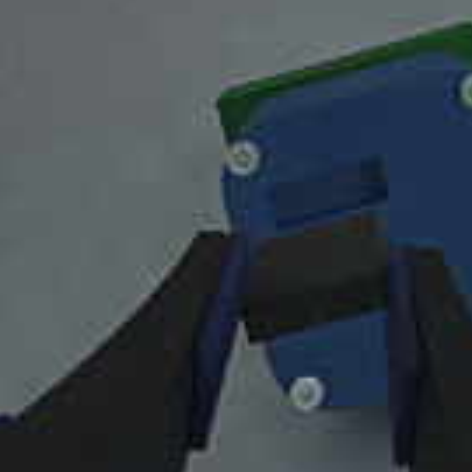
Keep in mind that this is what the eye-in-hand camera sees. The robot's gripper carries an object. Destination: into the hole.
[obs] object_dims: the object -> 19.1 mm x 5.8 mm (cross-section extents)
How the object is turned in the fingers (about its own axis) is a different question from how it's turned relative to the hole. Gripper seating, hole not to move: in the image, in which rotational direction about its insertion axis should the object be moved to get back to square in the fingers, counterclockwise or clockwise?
Clockwise
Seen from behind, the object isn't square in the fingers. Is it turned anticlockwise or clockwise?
anticlockwise
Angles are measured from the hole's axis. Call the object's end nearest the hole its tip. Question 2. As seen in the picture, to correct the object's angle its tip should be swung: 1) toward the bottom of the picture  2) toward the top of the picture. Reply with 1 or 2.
1
